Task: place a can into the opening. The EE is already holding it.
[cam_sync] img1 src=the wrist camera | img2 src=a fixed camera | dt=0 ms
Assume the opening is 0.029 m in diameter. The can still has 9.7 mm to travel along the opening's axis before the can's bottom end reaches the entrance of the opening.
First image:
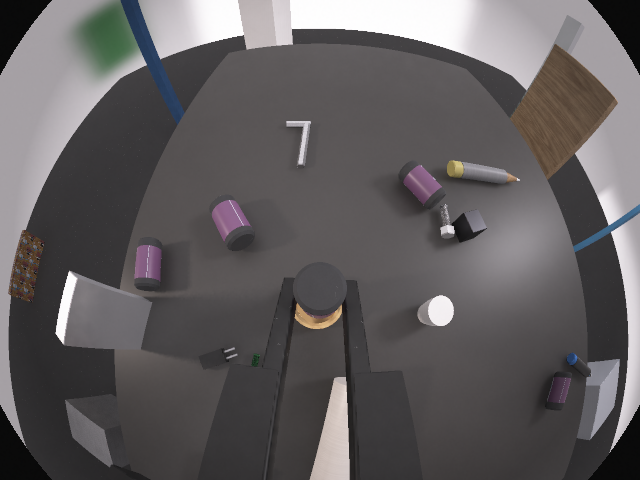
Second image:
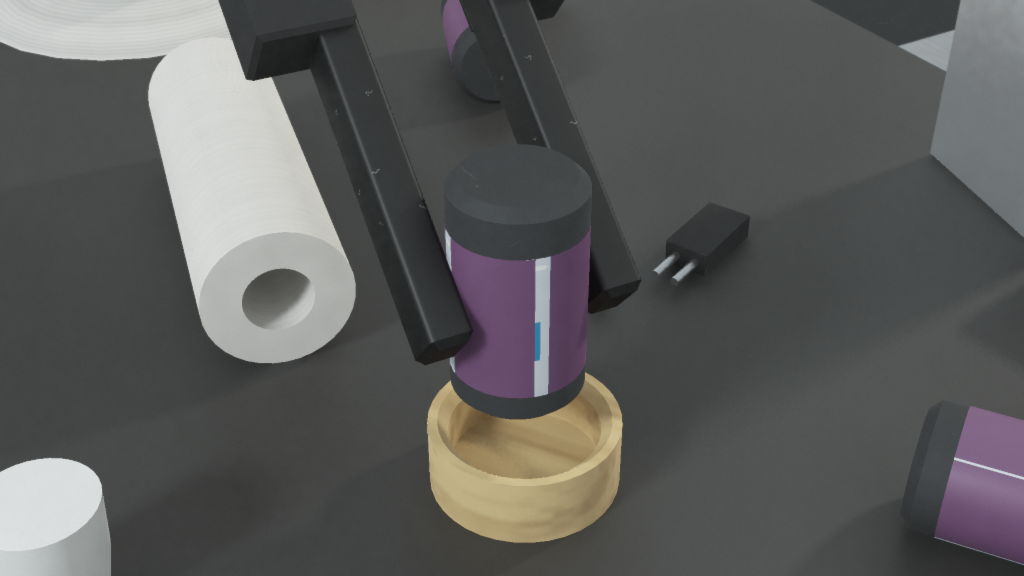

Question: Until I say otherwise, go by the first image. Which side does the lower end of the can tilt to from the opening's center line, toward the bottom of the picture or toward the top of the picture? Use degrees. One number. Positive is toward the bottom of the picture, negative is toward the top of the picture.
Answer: 0
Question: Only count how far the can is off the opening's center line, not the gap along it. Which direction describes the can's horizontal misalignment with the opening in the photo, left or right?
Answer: Right
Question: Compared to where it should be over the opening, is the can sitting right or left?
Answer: right
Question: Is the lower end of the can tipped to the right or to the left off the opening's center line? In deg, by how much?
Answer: 0 degrees
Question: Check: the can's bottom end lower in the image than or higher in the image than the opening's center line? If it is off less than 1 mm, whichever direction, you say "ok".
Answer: ok
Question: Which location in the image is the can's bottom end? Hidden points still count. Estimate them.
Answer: (319, 299)
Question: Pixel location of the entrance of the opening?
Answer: (316, 302)
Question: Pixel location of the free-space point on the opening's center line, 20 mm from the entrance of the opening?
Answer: (316, 298)
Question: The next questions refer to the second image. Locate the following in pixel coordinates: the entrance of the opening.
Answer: (524, 418)
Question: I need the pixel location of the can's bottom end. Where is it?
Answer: (517, 383)
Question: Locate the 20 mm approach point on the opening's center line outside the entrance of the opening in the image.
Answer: (525, 333)
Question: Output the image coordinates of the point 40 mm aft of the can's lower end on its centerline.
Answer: (517, 196)
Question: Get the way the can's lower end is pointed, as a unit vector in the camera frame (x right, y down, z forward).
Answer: [0.00, 0.82, 0.57]
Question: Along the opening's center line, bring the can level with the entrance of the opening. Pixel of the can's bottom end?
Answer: (517, 423)
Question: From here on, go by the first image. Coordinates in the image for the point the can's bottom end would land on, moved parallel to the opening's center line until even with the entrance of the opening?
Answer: (319, 301)
